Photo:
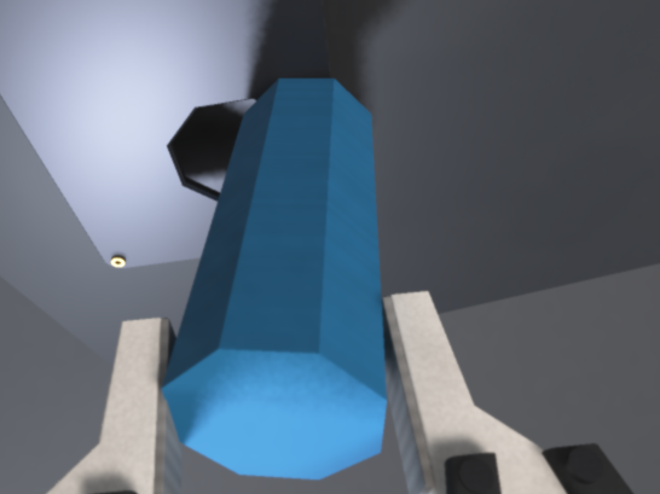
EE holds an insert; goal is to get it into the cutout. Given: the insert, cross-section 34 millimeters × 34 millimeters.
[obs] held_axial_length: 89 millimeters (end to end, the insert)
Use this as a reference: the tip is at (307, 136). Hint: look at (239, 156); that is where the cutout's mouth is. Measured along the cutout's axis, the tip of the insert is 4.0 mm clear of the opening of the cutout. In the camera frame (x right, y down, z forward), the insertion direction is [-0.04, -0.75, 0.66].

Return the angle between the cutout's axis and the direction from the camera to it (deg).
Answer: 41
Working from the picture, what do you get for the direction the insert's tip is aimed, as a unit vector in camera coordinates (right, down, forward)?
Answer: [0.09, -0.63, 0.77]
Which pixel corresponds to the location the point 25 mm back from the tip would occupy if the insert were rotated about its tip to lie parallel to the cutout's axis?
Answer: (314, 201)
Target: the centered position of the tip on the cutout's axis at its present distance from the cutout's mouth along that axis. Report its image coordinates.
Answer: (239, 166)
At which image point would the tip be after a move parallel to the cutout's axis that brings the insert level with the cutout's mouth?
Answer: (306, 127)
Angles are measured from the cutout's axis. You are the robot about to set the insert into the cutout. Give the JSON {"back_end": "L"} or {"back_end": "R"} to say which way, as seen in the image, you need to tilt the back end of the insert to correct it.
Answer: {"back_end": "R"}
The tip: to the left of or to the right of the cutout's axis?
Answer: right
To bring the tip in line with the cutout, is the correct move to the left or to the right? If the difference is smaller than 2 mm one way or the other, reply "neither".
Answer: left
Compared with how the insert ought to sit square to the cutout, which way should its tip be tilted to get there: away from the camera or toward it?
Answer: Toward it
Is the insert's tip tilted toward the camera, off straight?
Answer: No.
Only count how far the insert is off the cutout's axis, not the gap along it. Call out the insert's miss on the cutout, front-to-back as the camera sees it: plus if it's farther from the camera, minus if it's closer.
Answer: -9.4 mm
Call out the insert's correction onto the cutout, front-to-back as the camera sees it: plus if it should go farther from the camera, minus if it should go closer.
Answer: +9.4 mm
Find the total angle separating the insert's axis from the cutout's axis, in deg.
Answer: 12
